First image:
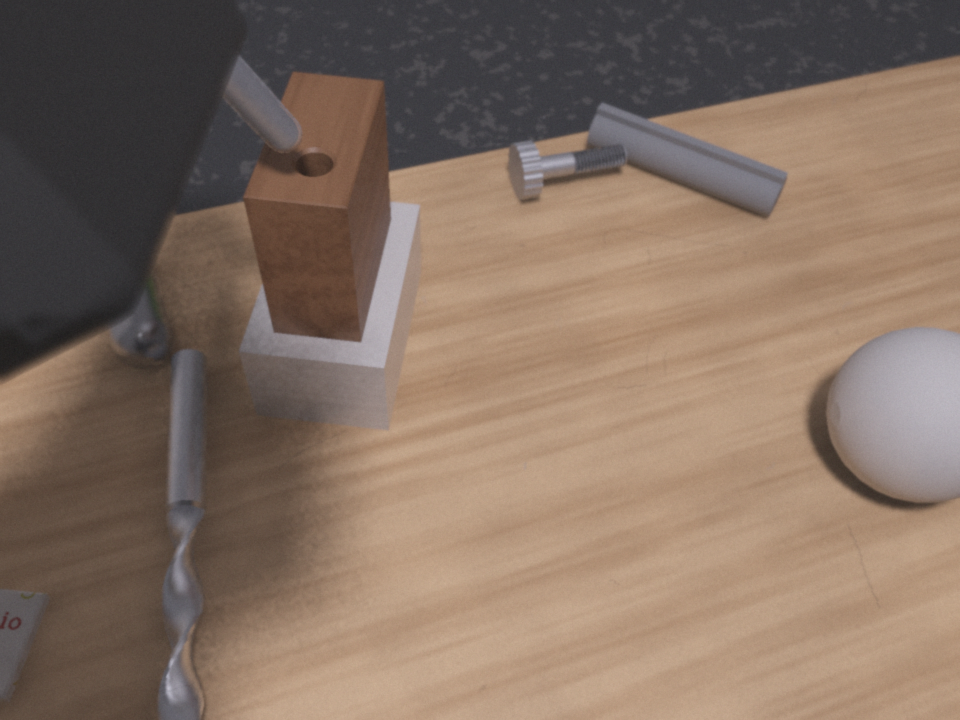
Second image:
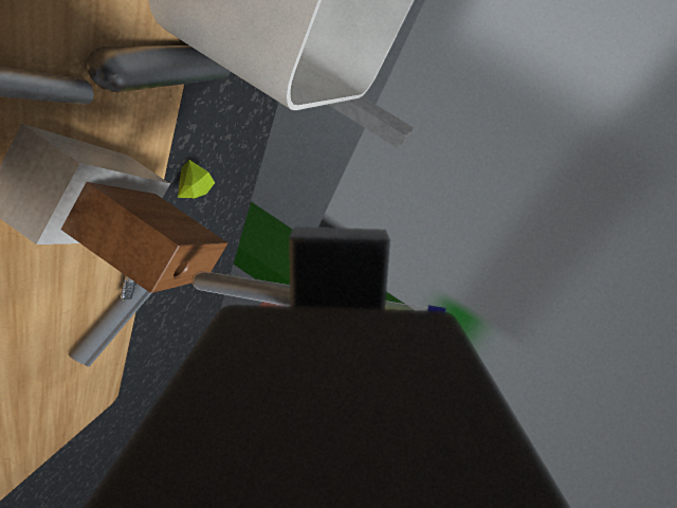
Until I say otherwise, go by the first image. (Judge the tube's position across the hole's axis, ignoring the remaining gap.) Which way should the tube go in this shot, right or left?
It should go right.
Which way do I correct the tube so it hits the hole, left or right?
right
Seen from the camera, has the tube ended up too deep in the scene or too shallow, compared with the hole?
Too shallow
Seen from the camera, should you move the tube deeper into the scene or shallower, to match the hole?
Deeper
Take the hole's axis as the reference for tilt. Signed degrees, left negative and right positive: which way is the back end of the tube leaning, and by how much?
-28°
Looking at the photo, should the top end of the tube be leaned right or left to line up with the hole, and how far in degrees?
Right, 28°
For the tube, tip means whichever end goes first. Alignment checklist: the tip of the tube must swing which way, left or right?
left
